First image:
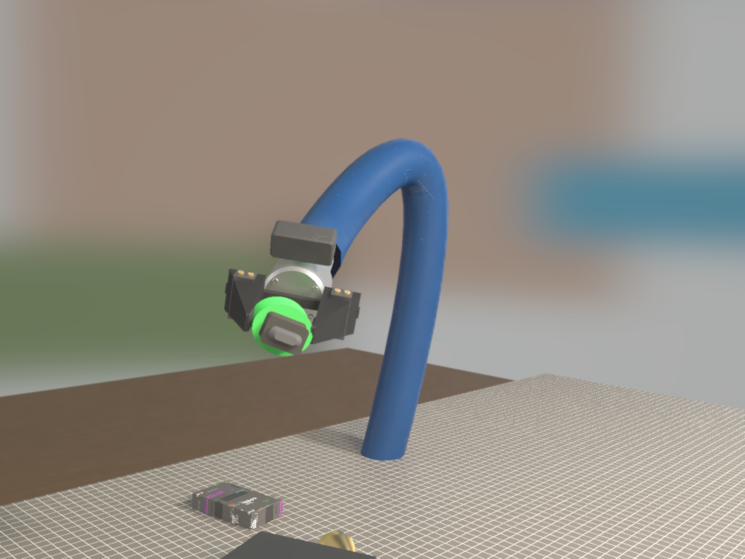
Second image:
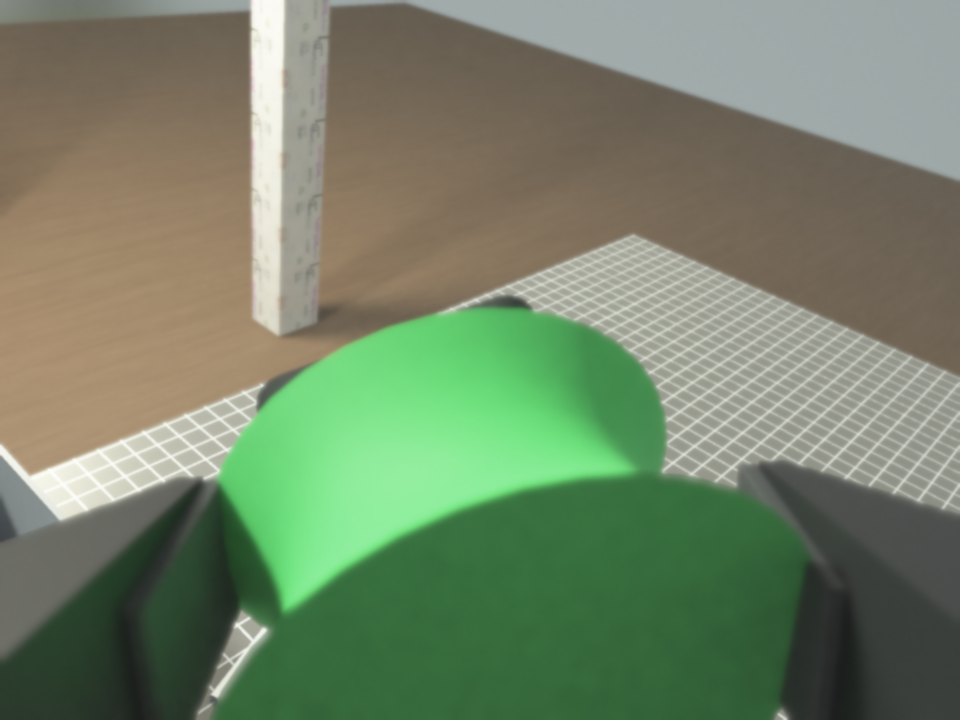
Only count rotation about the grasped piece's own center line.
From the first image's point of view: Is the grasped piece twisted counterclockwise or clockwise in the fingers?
Clockwise
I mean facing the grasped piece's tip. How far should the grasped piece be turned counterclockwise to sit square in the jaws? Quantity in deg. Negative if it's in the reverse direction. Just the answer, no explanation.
14
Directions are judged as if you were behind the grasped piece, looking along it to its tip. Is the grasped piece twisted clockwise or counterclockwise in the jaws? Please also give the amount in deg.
14° counterclockwise
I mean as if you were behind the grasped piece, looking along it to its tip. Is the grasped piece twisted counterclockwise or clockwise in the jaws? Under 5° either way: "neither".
Counterclockwise
